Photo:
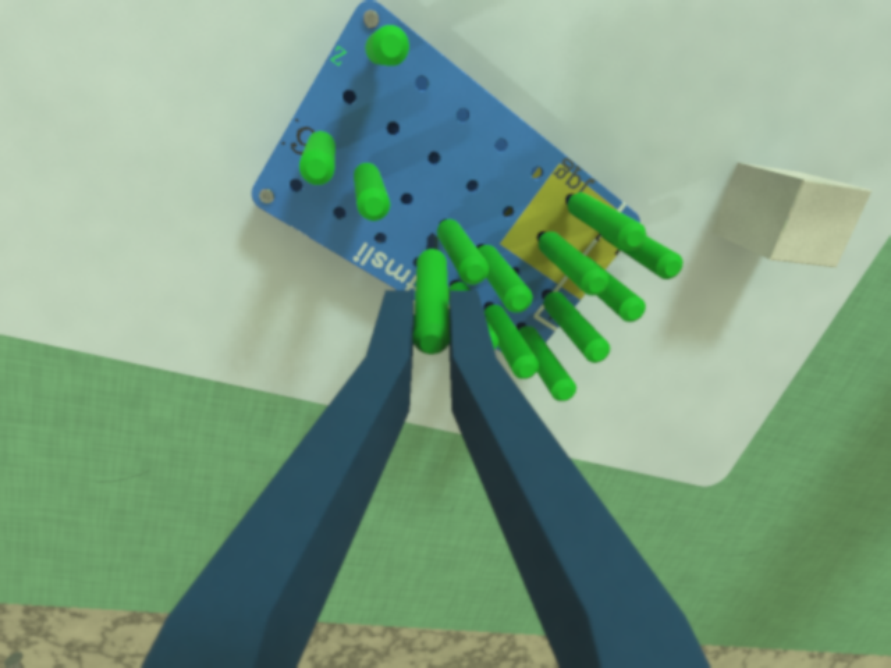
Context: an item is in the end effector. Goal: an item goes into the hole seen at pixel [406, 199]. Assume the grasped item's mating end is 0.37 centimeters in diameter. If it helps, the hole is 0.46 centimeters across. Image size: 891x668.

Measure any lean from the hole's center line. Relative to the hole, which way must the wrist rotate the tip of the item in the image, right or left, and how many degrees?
Left, 9 degrees
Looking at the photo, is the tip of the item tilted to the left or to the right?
To the right.
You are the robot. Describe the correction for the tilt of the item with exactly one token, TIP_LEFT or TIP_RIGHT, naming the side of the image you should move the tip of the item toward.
TIP_LEFT
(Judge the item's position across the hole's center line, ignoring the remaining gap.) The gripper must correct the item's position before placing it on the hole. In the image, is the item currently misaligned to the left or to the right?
To the right
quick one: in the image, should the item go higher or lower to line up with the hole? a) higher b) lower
a
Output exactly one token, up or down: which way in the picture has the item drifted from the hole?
down
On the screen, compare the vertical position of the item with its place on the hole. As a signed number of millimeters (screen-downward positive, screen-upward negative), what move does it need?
-6.9 mm
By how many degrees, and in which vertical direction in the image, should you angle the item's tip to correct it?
6° down
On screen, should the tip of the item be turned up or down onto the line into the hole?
down
